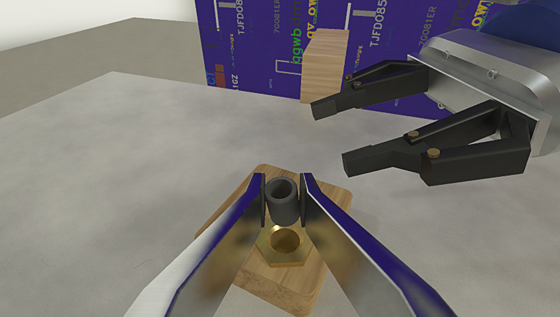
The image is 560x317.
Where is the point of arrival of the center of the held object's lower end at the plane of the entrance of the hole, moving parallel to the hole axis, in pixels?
(284, 231)
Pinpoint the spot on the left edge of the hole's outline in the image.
(269, 237)
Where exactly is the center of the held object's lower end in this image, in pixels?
(285, 213)
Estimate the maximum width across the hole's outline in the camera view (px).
30
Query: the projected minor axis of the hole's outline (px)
25
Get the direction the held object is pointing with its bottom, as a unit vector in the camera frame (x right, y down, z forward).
[0.13, 0.68, 0.72]
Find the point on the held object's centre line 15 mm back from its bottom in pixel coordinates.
(281, 196)
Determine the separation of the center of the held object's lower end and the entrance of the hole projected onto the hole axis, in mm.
15.5
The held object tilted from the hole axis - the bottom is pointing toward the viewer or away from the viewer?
away
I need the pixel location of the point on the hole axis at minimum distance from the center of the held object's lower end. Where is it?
(285, 219)
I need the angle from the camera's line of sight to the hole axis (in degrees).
37
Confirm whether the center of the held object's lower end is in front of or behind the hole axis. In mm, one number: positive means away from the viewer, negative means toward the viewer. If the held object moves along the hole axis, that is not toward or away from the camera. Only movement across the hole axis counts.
4.6
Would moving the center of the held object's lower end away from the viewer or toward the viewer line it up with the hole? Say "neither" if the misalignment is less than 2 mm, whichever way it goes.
toward
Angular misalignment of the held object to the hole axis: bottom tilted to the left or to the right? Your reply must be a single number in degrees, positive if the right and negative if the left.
7
